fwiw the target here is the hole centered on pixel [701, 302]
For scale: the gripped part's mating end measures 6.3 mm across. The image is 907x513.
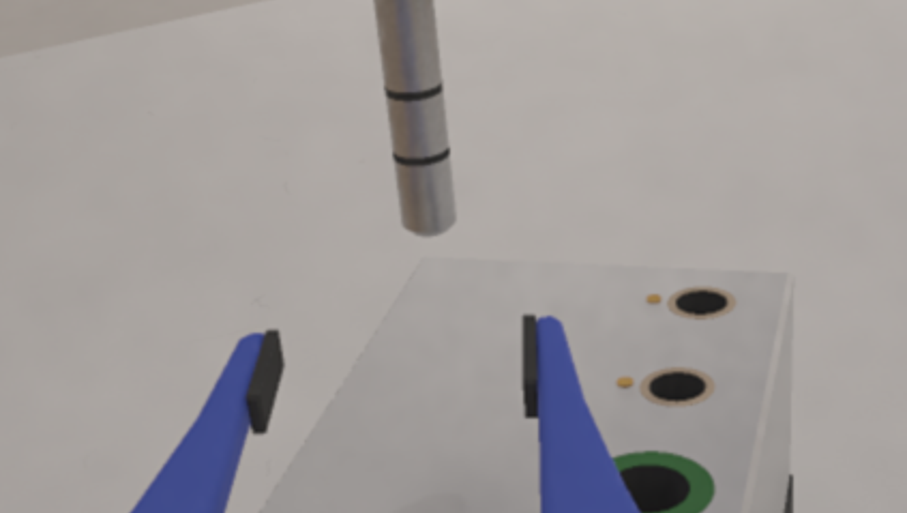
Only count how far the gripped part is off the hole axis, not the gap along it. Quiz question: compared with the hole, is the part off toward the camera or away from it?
Toward it
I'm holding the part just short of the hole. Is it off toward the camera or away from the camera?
It's off toward the camera.
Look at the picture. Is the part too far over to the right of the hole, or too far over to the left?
left
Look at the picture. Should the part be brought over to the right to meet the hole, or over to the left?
right
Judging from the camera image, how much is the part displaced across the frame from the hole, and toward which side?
32 mm toward the left
